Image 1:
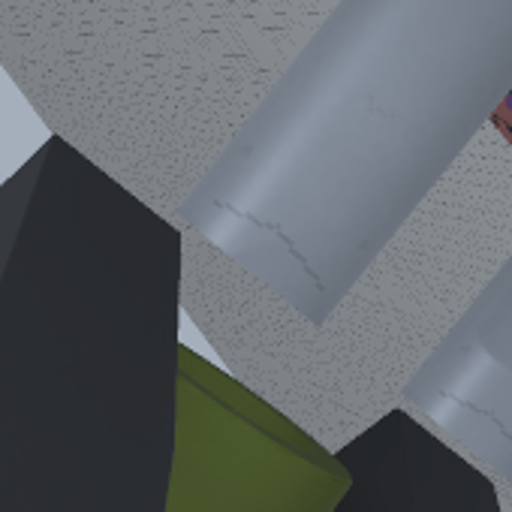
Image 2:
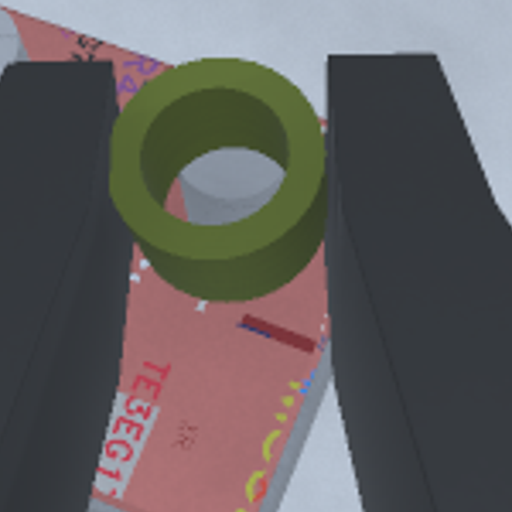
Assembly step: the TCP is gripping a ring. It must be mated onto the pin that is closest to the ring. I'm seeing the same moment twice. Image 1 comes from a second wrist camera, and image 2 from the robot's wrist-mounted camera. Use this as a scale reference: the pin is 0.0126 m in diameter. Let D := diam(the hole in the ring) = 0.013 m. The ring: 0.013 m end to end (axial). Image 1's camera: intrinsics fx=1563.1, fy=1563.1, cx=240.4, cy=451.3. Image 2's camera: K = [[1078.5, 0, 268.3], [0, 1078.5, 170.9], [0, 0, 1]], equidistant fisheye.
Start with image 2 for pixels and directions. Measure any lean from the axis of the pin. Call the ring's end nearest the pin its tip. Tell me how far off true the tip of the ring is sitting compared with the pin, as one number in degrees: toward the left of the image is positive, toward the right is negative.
-4°

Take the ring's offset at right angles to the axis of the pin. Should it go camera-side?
No.

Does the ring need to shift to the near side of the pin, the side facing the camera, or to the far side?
far
